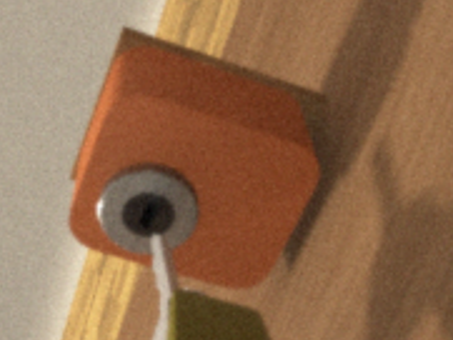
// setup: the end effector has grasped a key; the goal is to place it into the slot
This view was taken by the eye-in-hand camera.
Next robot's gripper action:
Tilt the key's tail end 8 deg left and 4 deg toward the camera, pivoting on its leading end. Move the key 2 mm left and 2 mm toward the camera. Then guide it straight in.
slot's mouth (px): (148, 215)
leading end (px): (157, 237)
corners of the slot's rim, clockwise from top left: (147, 201), (159, 205), (149, 228), (137, 225)
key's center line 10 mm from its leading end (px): (163, 267)
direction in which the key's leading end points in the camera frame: [-0.16, -0.45, 0.88]
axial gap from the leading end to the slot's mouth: 6 mm
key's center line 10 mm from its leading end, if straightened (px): (156, 265)
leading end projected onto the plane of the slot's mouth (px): (157, 223)
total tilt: 9 deg
